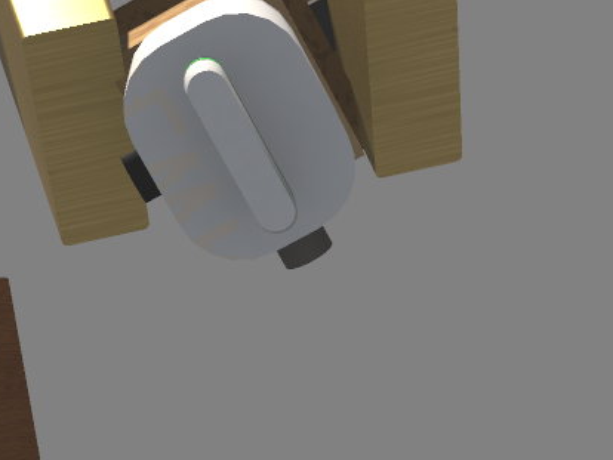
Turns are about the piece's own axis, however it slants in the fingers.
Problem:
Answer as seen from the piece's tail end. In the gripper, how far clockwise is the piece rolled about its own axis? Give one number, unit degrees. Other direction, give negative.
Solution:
18
